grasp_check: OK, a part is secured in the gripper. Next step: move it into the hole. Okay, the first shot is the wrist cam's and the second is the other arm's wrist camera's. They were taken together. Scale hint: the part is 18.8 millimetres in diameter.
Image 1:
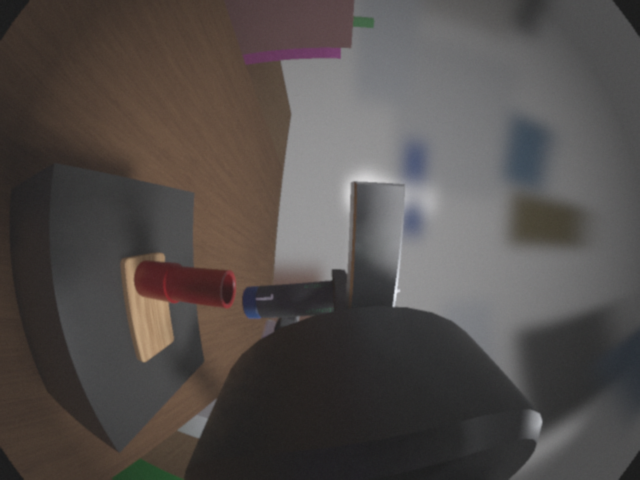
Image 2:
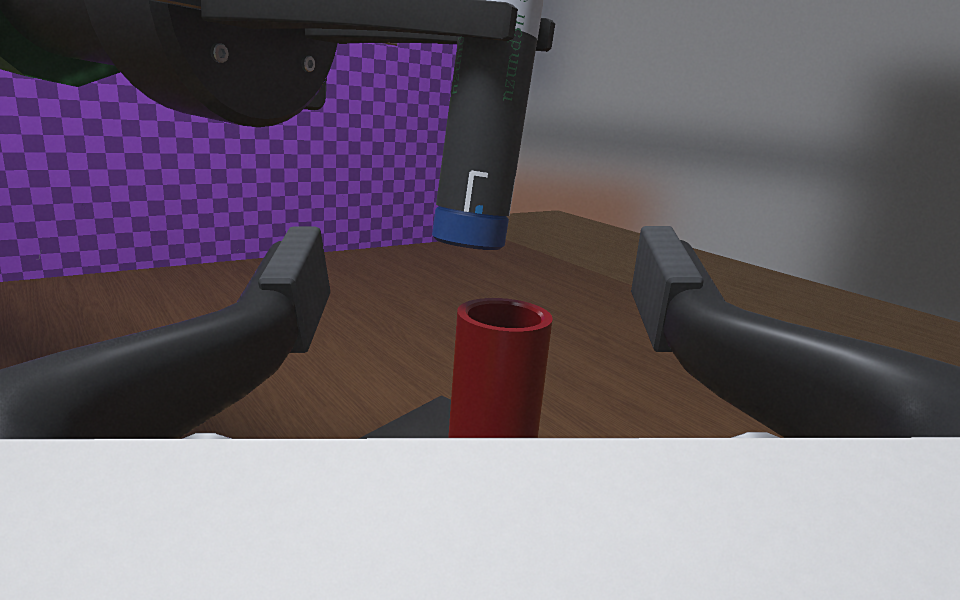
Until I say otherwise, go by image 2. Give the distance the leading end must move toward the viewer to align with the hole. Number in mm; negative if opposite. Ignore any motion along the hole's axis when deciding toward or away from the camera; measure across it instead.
3.1
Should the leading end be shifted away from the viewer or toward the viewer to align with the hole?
Toward
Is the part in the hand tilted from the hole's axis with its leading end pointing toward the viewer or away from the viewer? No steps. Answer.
Toward
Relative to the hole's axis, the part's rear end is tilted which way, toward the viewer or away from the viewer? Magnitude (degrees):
7° away
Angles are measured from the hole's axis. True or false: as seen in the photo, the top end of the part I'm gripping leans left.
False
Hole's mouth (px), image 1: (228,289)
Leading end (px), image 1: (247,302)
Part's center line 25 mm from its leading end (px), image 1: (289,300)
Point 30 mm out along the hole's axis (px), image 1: (273,293)
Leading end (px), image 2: (467,243)
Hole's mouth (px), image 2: (504,313)
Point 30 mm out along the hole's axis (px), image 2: (516,198)
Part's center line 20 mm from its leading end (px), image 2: (479,164)
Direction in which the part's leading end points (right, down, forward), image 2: [-0.15, 0.97, 0.21]
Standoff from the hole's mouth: 16.9 mm
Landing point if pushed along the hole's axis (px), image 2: (463,305)
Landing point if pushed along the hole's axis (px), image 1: (221,299)
